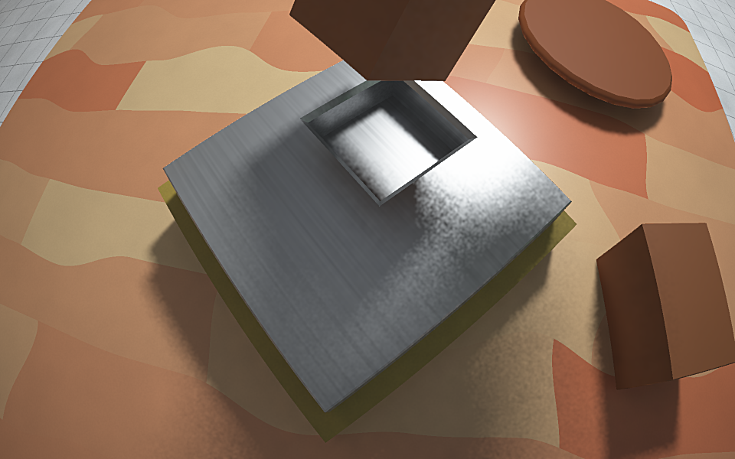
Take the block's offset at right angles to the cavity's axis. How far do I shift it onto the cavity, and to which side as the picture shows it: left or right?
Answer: 7.4 mm to the right
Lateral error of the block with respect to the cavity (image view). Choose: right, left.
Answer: Left
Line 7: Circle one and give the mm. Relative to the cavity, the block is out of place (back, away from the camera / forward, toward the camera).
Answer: Back, away from the camera, 8.0 mm
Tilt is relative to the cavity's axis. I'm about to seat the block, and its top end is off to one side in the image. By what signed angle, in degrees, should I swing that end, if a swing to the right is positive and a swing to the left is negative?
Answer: -23°
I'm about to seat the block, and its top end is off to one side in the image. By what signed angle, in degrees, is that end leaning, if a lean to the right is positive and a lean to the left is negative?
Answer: 23°
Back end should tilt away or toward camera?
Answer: toward
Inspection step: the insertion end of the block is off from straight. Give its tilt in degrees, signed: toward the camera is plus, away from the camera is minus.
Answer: 22°
